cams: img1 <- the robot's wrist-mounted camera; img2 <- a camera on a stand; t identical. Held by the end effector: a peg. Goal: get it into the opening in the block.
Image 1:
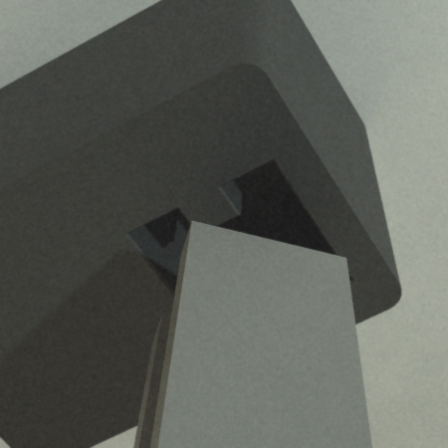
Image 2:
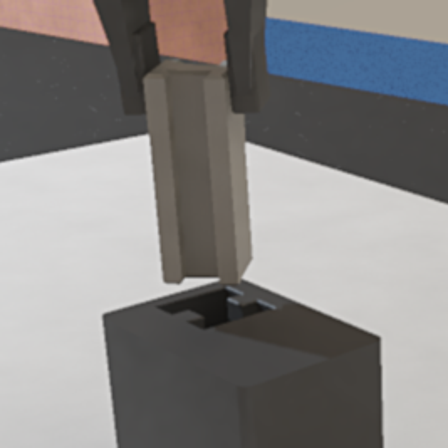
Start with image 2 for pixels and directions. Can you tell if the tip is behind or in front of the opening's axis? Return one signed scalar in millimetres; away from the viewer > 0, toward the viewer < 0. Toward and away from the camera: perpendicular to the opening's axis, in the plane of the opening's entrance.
1.1
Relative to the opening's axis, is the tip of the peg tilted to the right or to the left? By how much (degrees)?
0.0°
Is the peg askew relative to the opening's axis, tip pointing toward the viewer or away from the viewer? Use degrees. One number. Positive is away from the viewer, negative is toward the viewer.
0.0
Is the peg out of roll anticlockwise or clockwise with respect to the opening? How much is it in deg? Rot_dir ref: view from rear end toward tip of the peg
anticlockwise, 43.2°
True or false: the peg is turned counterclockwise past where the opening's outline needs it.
True
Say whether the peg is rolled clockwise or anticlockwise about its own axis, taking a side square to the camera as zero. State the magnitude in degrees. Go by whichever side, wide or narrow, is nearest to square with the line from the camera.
clockwise, 13.8°
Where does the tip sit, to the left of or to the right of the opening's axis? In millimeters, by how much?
left, 1.1 mm
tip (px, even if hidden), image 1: [247, 296]
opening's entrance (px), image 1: [242, 258]
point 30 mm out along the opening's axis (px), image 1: [235, 405]
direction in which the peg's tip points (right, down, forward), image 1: [-0.06, -0.41, 0.91]
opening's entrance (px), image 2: [215, 307]
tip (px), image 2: [209, 273]
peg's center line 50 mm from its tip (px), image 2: [196, 110]
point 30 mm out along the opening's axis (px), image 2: [208, 212]
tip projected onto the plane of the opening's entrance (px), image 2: [211, 306]
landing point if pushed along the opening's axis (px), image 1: [249, 252]
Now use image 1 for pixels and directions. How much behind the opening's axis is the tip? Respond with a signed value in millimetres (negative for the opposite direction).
-1.1
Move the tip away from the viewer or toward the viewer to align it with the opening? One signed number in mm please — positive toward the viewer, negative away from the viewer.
-1.1
